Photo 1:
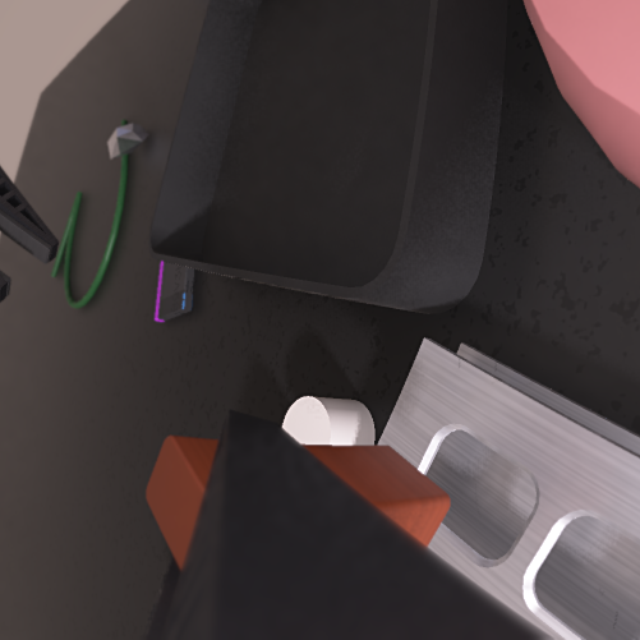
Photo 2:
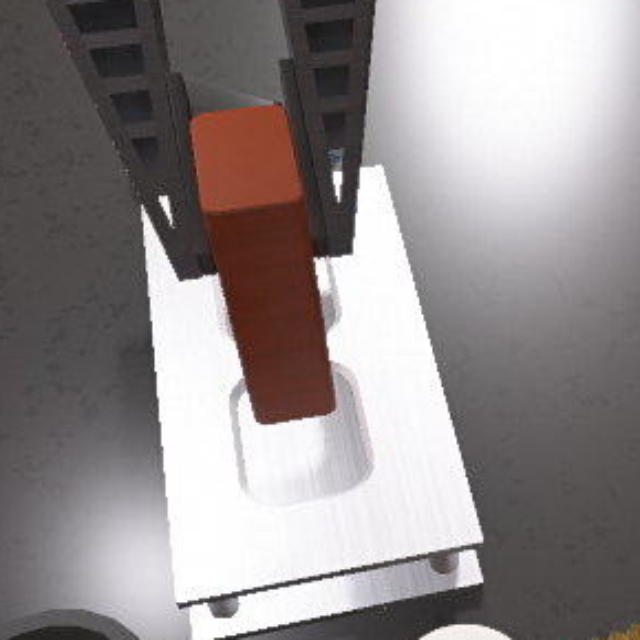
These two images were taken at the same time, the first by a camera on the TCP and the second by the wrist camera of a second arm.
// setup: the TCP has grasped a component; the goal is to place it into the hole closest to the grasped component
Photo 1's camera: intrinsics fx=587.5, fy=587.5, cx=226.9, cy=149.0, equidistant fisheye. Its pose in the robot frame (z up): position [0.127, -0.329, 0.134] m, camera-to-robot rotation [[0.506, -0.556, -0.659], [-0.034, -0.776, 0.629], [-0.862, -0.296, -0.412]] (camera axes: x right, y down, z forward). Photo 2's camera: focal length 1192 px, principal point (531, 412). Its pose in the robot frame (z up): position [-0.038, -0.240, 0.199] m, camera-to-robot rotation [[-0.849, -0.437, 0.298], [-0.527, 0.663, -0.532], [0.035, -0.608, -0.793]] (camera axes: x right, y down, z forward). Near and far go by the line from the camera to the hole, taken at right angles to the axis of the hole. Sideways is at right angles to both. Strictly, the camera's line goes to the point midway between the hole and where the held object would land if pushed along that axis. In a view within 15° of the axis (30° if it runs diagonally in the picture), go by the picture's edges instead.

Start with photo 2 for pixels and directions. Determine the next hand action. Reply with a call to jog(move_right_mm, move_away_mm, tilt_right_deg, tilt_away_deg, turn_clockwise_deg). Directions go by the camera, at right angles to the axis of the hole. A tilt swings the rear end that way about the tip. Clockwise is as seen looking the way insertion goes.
jog(0.0, 1.8, 0, 0, 0)
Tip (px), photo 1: (403, 497)
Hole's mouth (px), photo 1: (470, 494)
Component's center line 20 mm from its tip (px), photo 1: (314, 504)
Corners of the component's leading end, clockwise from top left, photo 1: (385, 440), (455, 498), (422, 557), (358, 495)
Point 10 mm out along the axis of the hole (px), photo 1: (437, 499)
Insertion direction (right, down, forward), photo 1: [0.86, 0.30, 0.41]
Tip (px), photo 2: (288, 372)
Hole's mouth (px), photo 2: (300, 430)
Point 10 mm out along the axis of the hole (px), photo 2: (293, 393)
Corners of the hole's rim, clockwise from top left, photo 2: (232, 379), (346, 360), (372, 483), (250, 506)
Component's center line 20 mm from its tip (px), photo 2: (271, 283)
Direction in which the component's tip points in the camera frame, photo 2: [-0.03, 0.61, 0.79]
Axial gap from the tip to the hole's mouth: 17 mm
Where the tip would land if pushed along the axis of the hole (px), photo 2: (302, 438)
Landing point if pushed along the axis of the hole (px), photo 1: (464, 490)
